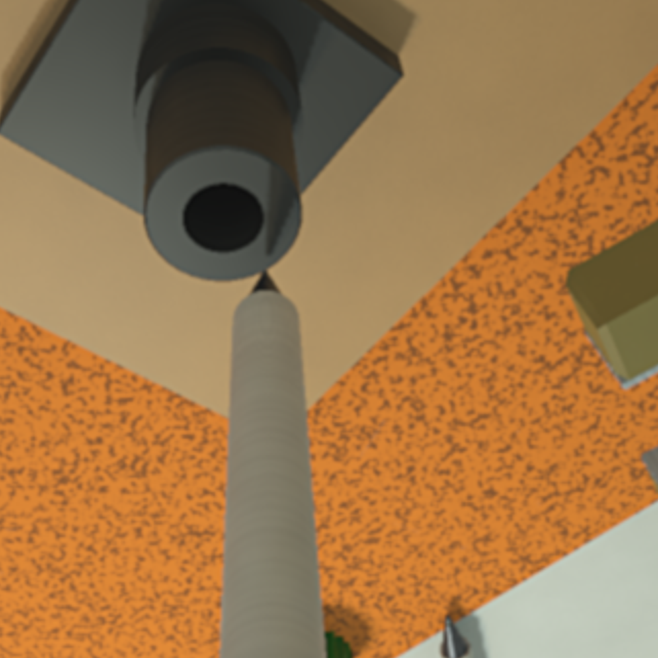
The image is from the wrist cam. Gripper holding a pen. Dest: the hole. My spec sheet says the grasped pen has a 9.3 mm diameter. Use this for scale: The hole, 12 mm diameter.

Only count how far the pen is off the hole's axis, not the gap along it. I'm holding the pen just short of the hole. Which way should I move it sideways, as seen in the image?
Left.
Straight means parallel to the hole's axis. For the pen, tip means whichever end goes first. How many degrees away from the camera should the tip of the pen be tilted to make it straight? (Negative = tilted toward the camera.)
-14.6°
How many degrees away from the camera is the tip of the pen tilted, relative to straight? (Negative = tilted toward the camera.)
14.6°
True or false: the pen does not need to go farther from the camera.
True
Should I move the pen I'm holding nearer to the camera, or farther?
I should move it nearer.
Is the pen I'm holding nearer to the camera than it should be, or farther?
It's farther than it should be.
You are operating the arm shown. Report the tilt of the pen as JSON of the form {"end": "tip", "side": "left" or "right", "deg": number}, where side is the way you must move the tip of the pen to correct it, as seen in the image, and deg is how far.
{"end": "tip", "side": "left", "deg": 1.9}
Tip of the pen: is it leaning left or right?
Right.
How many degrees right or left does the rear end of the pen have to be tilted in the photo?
1.9° right.
